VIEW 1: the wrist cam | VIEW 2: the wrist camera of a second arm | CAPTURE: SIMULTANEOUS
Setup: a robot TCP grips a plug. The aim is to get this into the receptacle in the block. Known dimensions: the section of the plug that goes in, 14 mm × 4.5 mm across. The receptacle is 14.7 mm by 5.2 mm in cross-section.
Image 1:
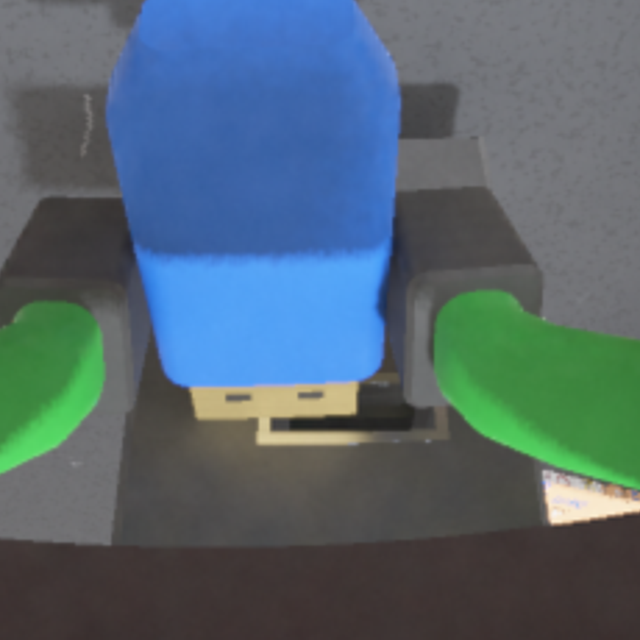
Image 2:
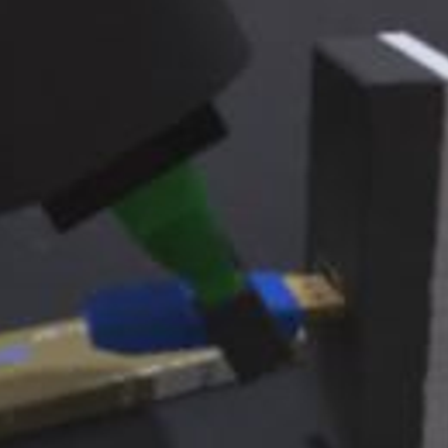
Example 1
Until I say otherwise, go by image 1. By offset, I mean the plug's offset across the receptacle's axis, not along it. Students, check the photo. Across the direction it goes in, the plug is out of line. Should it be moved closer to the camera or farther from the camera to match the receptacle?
Closer
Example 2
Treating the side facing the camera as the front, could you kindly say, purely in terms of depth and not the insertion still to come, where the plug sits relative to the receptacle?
Behind it
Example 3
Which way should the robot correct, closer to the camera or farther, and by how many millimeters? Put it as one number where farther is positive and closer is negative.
-1 mm
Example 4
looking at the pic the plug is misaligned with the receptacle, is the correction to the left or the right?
to the right
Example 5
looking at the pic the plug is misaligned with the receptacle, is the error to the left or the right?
to the left
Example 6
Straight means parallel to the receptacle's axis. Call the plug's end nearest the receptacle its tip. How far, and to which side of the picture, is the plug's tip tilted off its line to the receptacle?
2° to the right
